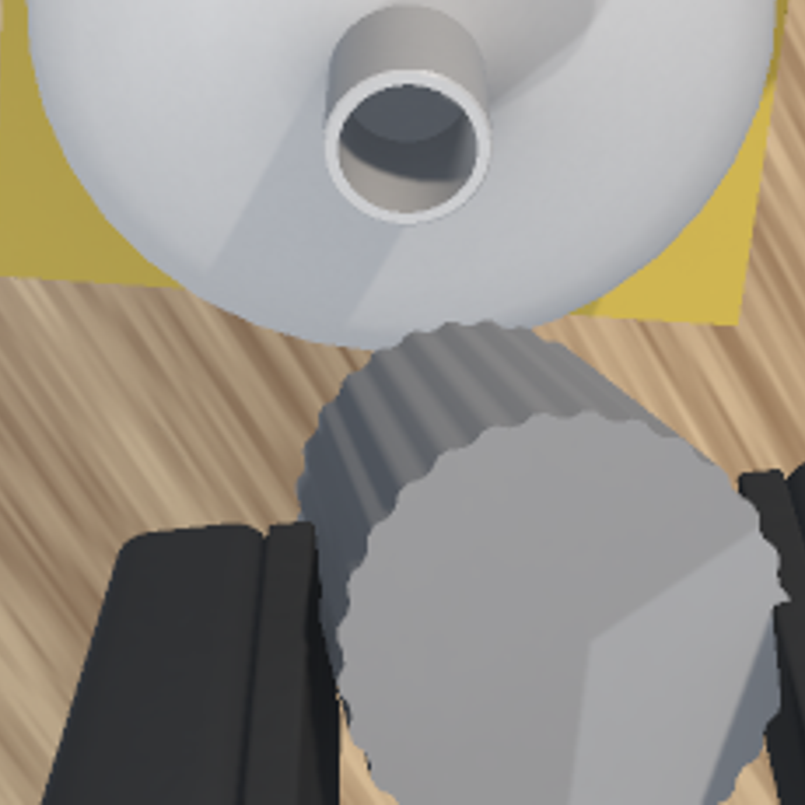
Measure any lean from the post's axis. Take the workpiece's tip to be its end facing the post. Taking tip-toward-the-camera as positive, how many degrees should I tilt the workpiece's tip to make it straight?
21 degrees
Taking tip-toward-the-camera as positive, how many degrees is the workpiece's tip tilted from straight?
-21 degrees
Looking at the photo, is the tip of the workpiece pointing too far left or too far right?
It's pointing too far left.
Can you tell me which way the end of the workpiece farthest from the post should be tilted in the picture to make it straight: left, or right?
Left
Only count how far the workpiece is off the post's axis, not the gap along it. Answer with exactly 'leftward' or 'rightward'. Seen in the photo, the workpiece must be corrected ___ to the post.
leftward
